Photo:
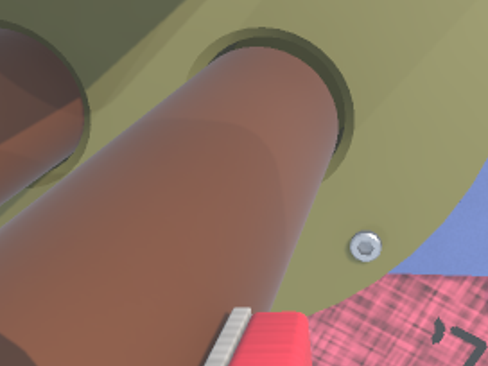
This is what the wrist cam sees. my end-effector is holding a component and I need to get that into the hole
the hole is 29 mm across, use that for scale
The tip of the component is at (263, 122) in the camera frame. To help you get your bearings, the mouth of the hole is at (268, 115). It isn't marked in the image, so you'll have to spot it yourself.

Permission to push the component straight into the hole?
Yes. It's lined up and straight, so guide it straight in.
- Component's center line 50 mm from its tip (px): (191, 219)
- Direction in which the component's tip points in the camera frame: [-0.01, -0.42, 0.91]
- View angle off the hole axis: 19°
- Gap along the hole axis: 4.1 mm
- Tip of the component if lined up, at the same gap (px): (264, 121)
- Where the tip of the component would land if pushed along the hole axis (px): (267, 117)
